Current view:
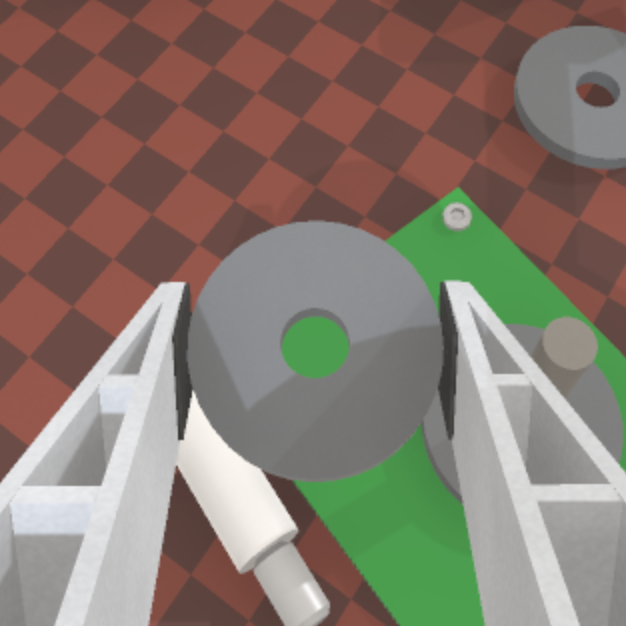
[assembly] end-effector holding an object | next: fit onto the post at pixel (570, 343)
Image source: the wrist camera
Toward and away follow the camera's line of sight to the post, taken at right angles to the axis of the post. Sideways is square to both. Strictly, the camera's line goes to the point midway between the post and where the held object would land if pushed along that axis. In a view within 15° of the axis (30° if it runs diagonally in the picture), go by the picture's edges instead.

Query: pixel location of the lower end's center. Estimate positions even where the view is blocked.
(315, 349)
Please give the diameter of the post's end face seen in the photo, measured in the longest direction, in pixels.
58 px
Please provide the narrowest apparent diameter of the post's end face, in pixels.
49 px
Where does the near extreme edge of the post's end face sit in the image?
(564, 367)
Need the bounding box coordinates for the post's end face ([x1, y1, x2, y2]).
[542, 317, 597, 369]
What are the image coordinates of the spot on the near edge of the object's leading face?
(269, 473)
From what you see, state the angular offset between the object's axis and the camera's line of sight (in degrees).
12°
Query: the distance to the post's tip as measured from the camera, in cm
15.9 cm
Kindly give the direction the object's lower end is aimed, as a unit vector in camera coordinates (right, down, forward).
[0.02, 0.44, 0.90]
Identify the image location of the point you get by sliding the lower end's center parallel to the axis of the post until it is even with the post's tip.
(315, 355)
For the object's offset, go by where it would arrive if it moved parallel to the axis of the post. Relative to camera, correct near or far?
Far
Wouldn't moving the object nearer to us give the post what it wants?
No
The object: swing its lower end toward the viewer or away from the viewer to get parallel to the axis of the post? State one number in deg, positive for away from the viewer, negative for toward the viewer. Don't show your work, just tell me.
-7
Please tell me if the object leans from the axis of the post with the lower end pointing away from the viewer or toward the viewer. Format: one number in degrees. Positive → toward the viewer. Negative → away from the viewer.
-7
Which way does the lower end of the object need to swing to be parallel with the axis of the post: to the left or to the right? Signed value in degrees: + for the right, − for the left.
+2
